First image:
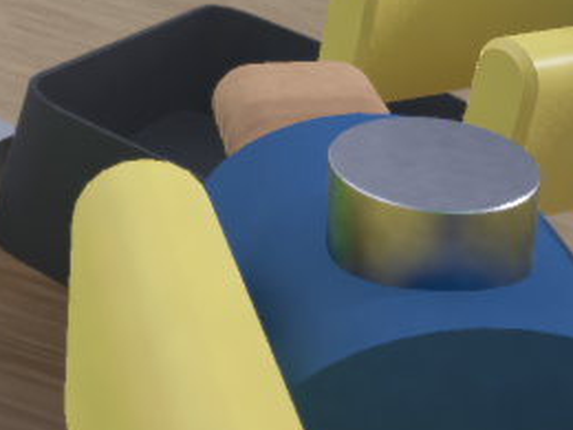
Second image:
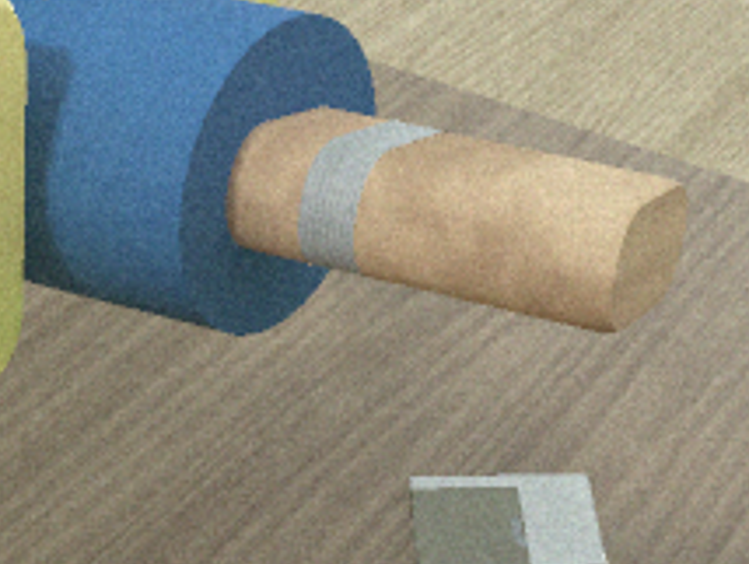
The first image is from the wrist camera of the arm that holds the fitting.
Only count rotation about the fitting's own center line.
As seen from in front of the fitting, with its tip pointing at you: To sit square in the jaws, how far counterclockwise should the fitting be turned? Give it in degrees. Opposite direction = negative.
4.6
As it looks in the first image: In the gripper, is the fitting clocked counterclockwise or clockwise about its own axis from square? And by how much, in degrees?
counterclockwise, 4.6 degrees
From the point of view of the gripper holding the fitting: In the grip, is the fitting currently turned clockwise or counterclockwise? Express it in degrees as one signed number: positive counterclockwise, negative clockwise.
4.6
